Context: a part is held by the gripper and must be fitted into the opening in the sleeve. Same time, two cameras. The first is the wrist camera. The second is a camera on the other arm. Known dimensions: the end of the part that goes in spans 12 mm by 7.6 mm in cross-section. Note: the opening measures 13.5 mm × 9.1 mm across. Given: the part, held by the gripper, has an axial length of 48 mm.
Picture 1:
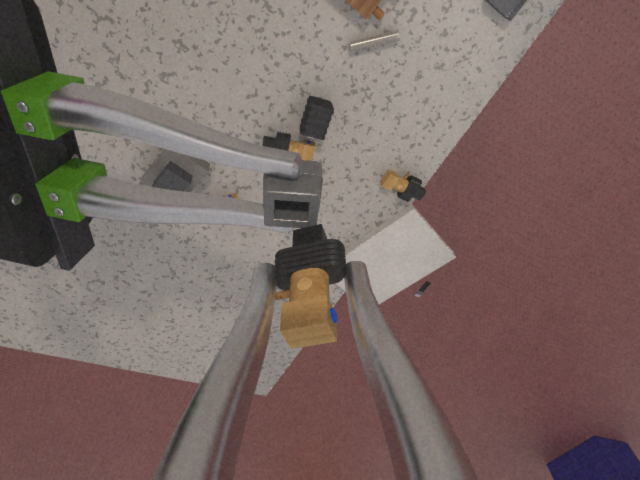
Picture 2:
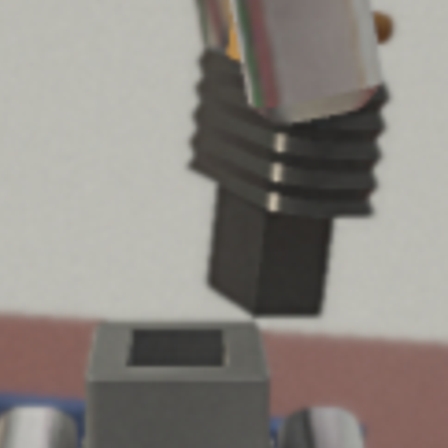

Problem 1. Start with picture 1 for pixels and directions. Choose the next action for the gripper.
Tilt the part's rear end 6° toward the viewer, pivoting on its tip. Roll it 22° clockwise, as seen from its rear end. Move the part 8 mm to the left and 9 mm toward the viewer. Then slide it straight in.
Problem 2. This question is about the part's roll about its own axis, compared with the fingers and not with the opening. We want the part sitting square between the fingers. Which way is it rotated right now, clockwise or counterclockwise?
Right now it's rotated counterclockwise, by 17°.
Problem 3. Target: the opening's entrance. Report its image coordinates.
(291, 211)
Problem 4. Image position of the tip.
(310, 233)
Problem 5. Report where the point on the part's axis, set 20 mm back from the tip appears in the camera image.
(309, 270)
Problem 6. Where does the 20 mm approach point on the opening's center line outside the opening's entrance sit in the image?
(290, 243)
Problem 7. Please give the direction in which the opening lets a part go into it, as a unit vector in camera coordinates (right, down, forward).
[-0.03, -0.63, 0.78]
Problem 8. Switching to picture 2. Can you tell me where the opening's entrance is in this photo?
(177, 345)
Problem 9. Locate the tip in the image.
(262, 302)
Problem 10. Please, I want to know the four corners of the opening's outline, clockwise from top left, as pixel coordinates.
(132, 328), (223, 328), (227, 365), (128, 365)
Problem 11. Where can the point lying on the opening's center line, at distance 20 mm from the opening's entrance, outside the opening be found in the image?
(177, 138)
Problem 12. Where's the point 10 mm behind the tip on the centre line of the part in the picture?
(273, 205)
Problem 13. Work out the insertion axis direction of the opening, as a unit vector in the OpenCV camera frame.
[0.00, 0.97, 0.25]
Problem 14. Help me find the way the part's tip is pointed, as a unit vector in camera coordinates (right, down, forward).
[-0.10, 0.96, 0.26]
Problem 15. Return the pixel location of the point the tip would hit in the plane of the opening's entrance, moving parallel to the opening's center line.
(261, 324)
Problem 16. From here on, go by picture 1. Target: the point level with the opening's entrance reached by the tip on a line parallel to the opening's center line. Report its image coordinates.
(310, 229)
